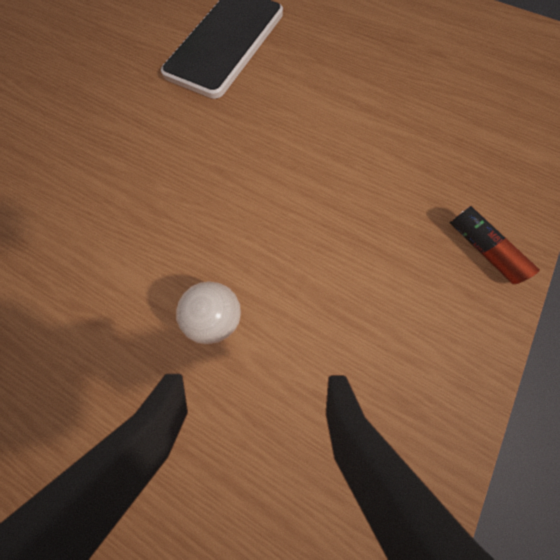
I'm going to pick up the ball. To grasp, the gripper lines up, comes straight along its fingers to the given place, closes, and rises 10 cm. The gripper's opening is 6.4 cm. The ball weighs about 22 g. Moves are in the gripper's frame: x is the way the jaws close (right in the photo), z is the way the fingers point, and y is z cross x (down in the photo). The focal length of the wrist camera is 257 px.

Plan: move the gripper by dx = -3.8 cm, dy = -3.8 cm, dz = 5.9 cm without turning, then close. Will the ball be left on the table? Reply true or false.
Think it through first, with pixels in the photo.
Open fingertips: (153, 275) and (255, 275)
Their height above the table: 3.9 cm
Way in: clear.
The fingers overlap it by 1.0 cm from their tips.
They meet a corner or a slope.
That's too steep for friction to hold.
Answer: true

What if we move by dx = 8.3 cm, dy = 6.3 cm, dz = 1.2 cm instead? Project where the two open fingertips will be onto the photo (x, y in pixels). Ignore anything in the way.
(349, 468) and (462, 470)

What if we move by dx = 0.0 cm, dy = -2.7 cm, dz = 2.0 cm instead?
(193, 321) and (323, 321)
